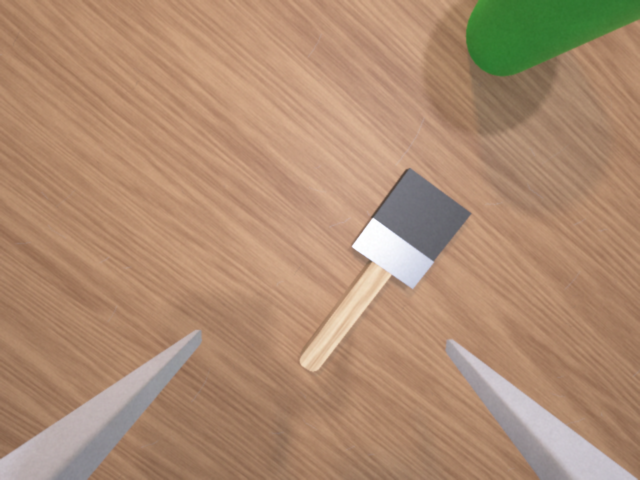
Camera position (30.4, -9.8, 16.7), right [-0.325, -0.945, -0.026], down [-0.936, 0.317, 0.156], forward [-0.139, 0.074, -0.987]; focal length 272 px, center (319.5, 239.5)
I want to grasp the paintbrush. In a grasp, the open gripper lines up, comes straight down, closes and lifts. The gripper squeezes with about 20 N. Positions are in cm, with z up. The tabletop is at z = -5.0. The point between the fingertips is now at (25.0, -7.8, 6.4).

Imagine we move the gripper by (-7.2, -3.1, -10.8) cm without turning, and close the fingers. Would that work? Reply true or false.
false
